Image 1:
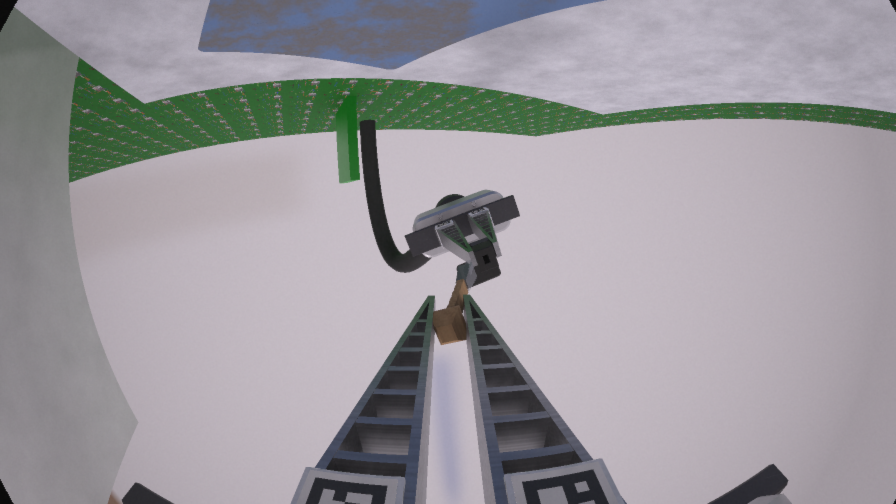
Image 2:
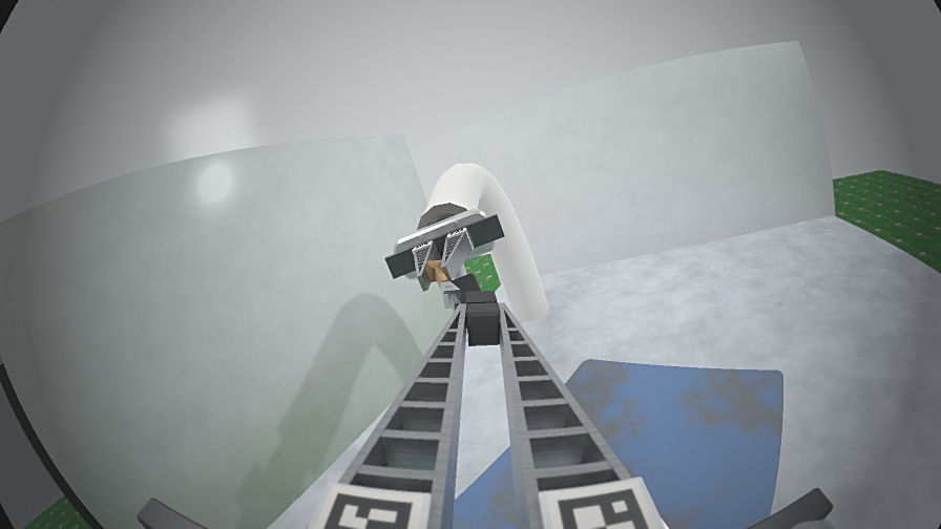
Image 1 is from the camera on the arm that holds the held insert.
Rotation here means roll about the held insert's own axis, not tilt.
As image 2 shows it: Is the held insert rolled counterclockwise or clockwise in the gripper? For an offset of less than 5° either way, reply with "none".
clockwise
